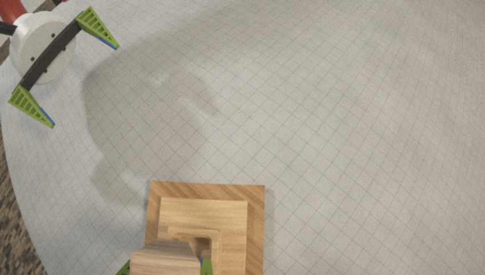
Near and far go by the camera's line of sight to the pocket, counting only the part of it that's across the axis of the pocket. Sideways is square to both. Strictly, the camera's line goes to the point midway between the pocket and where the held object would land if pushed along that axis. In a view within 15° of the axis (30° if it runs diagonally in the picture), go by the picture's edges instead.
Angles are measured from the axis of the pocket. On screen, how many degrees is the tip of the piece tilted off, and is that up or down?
7°, up
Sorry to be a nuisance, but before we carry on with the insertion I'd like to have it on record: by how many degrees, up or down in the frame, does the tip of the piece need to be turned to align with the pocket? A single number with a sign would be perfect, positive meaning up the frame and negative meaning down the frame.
-7°
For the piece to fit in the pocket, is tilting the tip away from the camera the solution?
No
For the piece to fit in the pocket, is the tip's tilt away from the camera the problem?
Yes
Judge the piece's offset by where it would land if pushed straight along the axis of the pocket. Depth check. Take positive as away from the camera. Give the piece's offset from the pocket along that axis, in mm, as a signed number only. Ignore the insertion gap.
+14
